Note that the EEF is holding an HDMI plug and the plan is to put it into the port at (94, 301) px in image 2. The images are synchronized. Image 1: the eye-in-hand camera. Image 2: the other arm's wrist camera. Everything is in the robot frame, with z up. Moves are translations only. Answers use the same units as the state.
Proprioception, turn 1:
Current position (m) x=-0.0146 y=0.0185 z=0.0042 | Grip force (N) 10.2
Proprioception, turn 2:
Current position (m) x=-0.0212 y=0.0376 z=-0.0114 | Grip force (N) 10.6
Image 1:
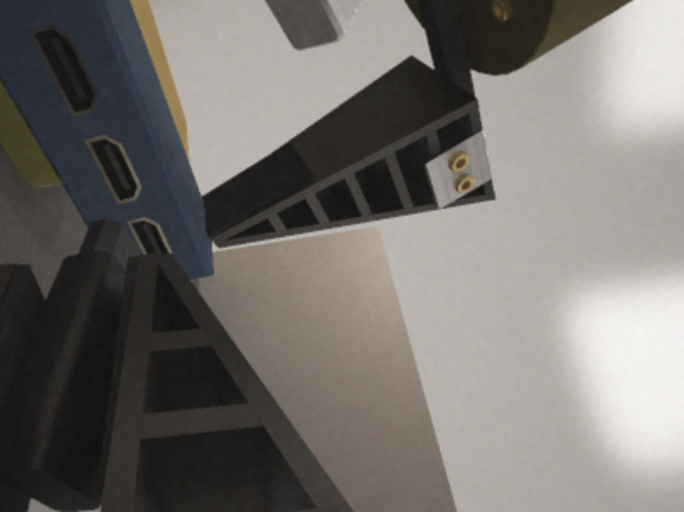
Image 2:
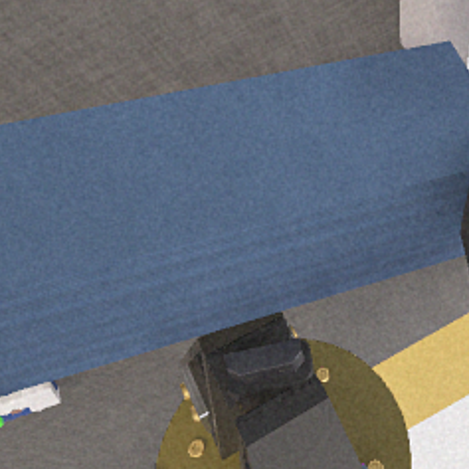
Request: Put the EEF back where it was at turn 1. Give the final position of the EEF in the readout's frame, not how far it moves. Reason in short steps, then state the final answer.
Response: Now at x=-0.0212 y=0.0376 z=-0.0114
Move by x=0.0066 y=-0.0191 z=0.0156
x: -0.0212 + 0.0066 = -0.0146
y: 0.0376 - 0.0191 = 0.0185
z: -0.0114 + 0.0156 = 0.0042
Final answer: x=-0.0146 y=0.0185 z=0.0042
